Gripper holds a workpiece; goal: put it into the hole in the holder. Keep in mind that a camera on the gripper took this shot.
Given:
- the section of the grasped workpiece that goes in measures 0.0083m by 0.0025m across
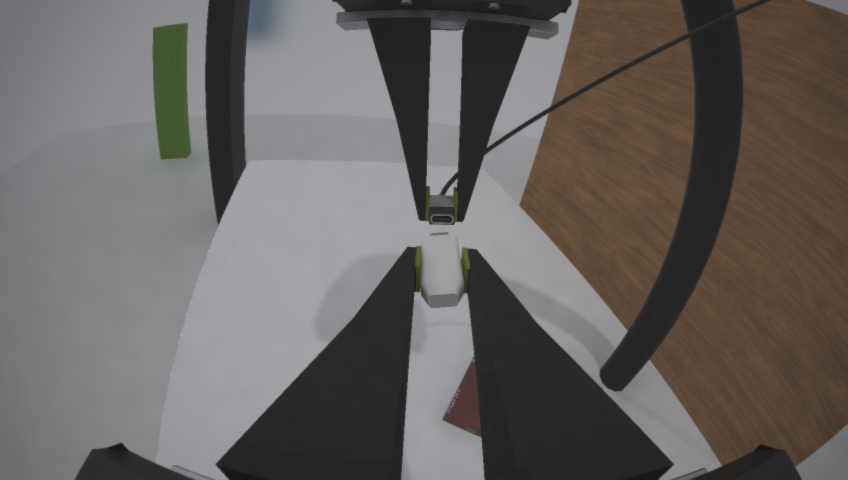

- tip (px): (439, 235)
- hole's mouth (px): (442, 219)
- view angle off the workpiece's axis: 28°
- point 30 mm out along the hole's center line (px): (443, 252)
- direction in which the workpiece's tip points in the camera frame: [0.00, -0.50, 0.86]
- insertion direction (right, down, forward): [0.02, -0.48, 0.88]
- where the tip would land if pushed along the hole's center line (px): (439, 225)
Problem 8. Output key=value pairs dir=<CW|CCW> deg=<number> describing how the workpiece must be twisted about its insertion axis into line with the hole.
dir=CW deg=7
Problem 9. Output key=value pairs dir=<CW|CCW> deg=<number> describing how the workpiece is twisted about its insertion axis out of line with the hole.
dir=CCW deg=7
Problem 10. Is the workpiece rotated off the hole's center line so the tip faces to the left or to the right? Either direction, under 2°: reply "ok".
ok
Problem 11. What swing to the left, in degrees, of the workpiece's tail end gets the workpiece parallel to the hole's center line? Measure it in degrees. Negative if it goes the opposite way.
1
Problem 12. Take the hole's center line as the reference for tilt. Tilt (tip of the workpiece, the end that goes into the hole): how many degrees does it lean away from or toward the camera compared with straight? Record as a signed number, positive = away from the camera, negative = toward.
-2°
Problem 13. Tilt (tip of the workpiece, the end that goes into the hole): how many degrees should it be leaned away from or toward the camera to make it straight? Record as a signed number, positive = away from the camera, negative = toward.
2°
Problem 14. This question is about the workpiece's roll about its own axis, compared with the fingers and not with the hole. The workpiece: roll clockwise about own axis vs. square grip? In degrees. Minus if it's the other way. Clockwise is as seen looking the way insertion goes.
-7
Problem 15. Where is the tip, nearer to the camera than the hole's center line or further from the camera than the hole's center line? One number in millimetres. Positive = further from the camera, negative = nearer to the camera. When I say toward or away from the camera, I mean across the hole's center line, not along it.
3.2
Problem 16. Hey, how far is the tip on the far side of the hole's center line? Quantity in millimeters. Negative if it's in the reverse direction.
3.2
